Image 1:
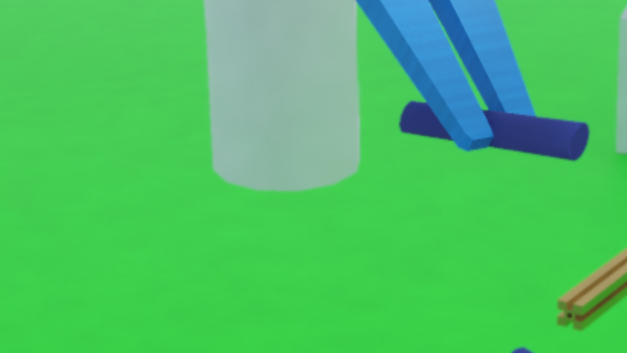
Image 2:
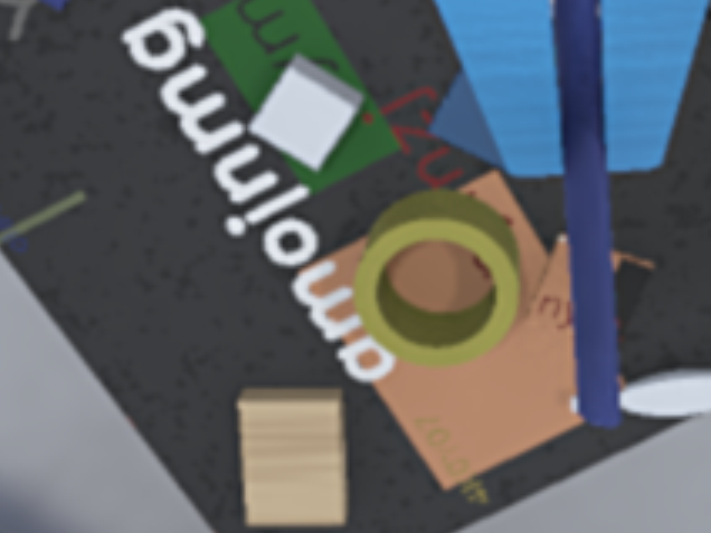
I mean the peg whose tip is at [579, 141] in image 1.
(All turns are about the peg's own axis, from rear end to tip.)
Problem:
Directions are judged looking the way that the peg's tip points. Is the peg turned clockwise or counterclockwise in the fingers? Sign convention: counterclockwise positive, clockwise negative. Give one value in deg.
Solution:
28.6

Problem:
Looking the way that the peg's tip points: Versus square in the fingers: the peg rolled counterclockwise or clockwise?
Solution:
Counterclockwise
